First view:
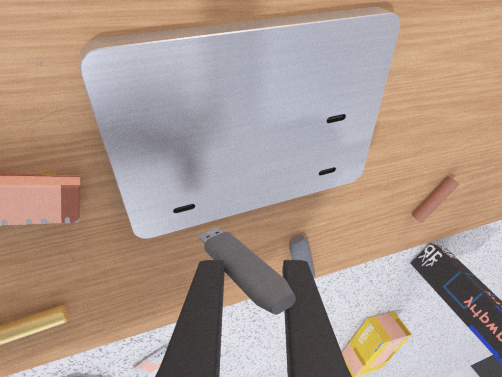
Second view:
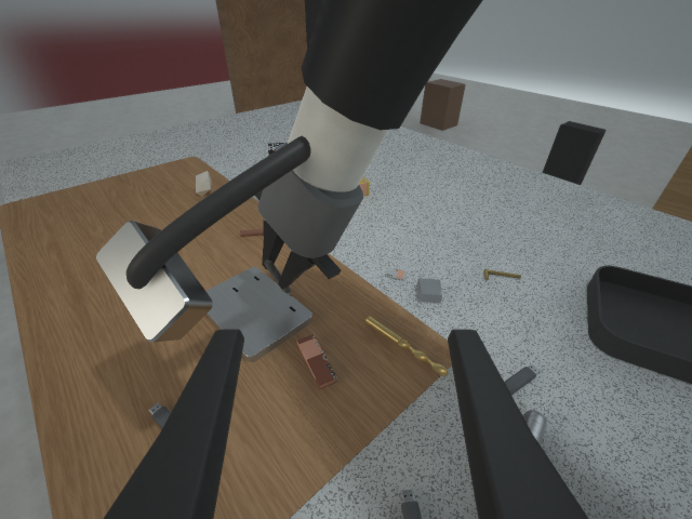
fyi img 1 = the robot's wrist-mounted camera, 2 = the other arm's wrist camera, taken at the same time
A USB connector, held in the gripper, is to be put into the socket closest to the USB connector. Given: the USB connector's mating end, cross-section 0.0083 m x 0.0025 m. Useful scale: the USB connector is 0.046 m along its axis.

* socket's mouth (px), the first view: (184, 208)
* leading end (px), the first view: (209, 233)
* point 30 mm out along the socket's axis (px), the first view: (205, 268)
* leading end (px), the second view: (289, 294)
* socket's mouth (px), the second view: (292, 309)
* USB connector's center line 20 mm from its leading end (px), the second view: (280, 281)
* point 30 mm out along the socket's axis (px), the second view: (289, 286)
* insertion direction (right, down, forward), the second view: [-0.01, 0.78, 0.62]
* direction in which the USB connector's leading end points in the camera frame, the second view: [0.33, 0.70, 0.63]
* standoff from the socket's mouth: 13.5 mm
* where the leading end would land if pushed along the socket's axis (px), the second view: (291, 304)
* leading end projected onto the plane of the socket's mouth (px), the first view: (199, 209)
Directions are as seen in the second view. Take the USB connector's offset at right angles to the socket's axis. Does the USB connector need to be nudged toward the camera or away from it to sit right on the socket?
Toward it
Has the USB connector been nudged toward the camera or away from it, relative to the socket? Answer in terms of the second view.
Away from it
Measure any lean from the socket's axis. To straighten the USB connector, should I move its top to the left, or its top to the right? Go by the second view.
Top to the right
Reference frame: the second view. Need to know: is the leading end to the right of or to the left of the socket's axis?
left
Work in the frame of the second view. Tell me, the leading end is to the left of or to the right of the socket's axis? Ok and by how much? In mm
0.8 mm left
